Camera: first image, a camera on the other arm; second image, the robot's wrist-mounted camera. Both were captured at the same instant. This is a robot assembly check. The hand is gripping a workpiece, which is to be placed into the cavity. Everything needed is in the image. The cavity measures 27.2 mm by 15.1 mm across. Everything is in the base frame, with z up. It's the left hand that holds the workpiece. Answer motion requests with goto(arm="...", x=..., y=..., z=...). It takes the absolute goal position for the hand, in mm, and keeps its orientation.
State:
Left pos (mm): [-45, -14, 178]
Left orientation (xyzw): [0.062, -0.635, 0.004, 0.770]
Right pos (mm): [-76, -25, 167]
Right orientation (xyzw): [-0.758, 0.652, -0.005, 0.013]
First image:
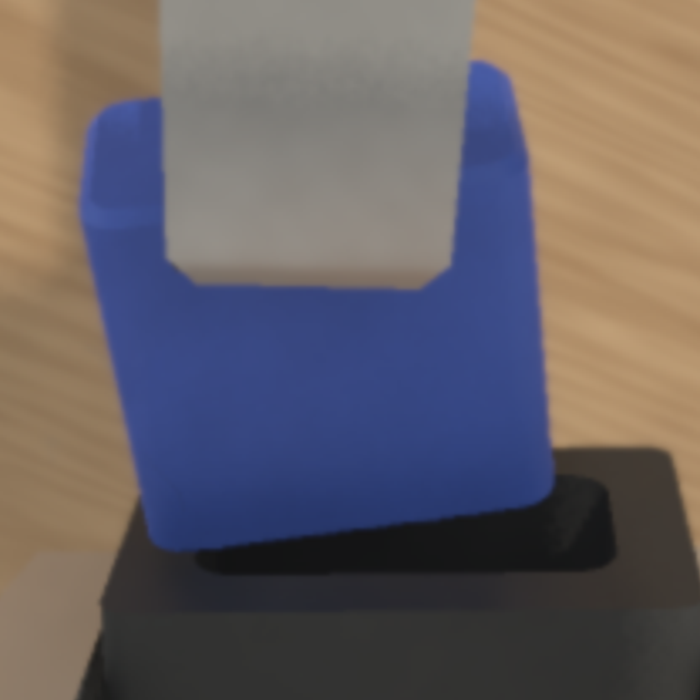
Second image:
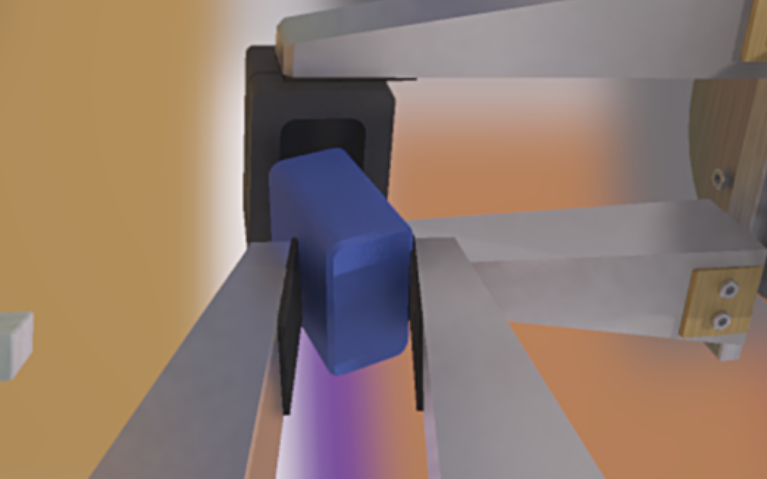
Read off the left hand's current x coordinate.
-45
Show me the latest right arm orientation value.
[-0.758, 0.652, -0.005, 0.013]
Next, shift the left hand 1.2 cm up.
goto(arm="left", x=-45, y=-14, z=190)
